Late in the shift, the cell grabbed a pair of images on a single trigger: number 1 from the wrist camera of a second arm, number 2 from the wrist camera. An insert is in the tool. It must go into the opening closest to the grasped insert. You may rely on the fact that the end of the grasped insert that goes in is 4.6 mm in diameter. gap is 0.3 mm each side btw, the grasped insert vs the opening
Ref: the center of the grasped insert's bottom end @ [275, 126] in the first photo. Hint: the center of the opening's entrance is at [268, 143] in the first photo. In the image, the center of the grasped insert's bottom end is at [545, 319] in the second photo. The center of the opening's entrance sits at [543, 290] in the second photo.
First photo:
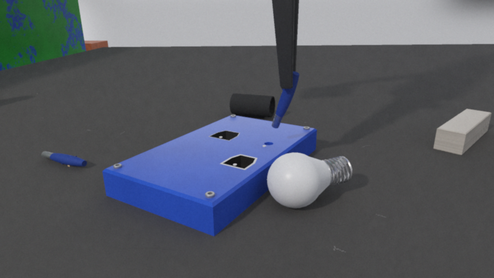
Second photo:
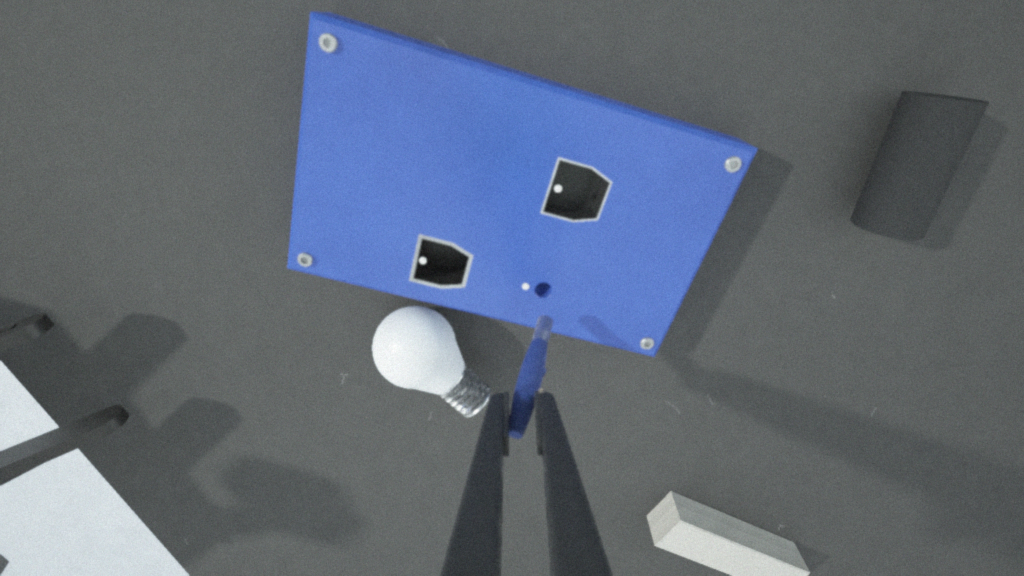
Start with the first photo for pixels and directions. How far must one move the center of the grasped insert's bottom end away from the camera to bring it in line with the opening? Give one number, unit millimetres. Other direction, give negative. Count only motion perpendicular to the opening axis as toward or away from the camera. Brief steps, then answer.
The first photo: tip at [275, 126], opening at [268, 143]
The second photo: tip at [545, 319], opening at [543, 290]
Let g be the gap along the axis, d the offset away from the first photo's camera, and s the offset to the right in the first photo
s ≈ 3.6 mm
In the first photo it looks 10.5 mm out along the axis: 0.94 g + 0.35 d = 10.5
In the second photo it looks -0.2 mm across the axis (right is positive): 1.0 d + 0.08 s = -0.2
Solving: g = 11.4 mm, d = -0.5 mm
So: 0.5
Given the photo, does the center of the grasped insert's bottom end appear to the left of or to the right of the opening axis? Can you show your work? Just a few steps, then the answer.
Tip at [275, 126], opening at [268, 143]
Gap along the axis ≈ 11.4 mm
Pushed straight in, it lands at [274, 143]
Its miss has a component of 6.0 px to the right
Scale that way ≈ 1.64 px/mm
Offset = 6.0 / 1.64 = 3.7 mm
So: right
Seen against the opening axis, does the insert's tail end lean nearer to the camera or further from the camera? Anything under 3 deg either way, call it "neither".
nearer
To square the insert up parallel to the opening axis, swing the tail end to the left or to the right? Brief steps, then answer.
Tip at [275, 126]
30 mm back along its center line: [291, 84]
If it were straight, that would be at [275, 76]
The difference has a component of 15.5 px to the right
At about 1.8 px/mm, that's 15.5 / 1.8 = 8.6 mm
Its tail end leans asin(8.6 / 30) = 17° that way, so its tip points to the left
So: left
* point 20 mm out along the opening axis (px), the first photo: [269, 111]
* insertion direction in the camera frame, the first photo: [0.01, 0.94, 0.34]
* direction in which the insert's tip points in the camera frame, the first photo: [-0.26, 0.74, 0.62]
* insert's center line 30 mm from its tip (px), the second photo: [521, 410]
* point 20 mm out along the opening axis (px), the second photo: [547, 324]
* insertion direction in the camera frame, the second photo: [0.00, -0.46, 0.89]
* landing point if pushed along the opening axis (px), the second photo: [543, 300]
